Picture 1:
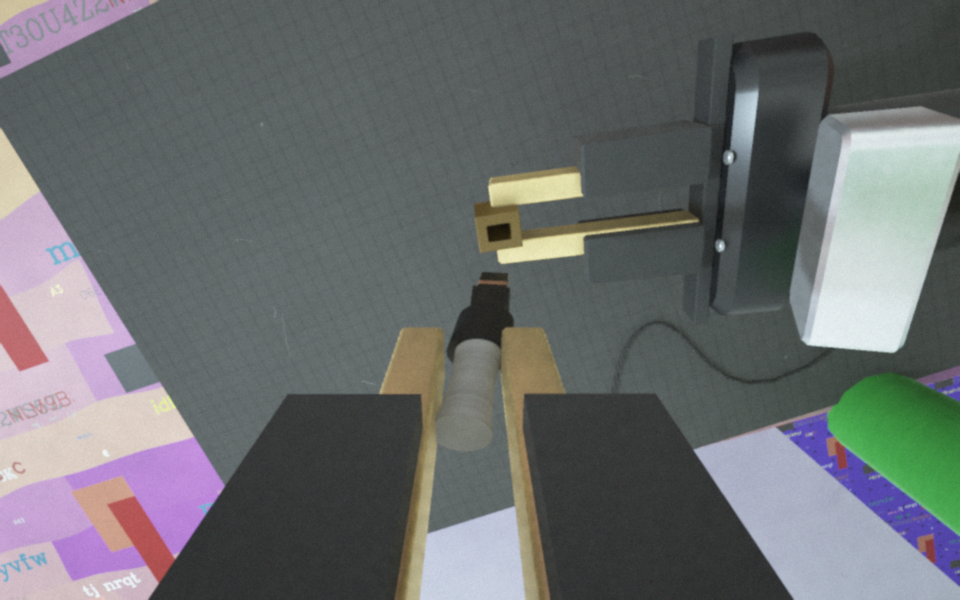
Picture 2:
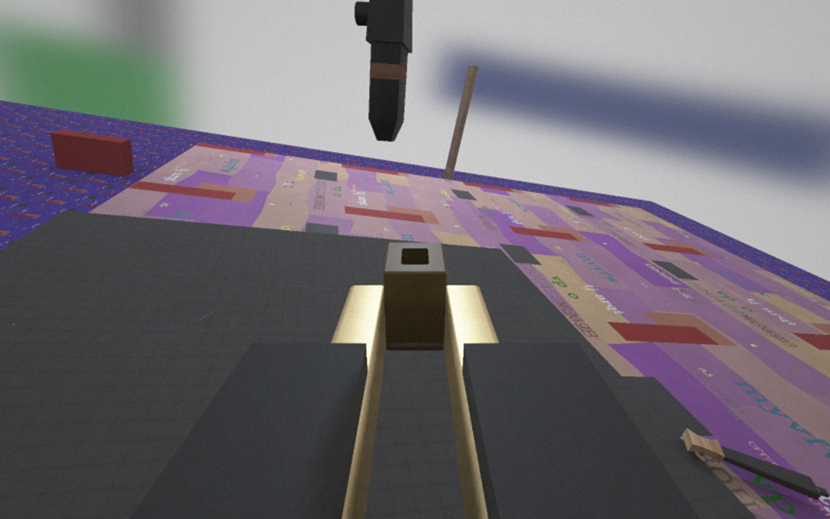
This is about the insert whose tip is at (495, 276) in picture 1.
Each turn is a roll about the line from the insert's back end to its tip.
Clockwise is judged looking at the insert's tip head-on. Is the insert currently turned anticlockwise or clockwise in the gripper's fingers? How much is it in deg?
0°
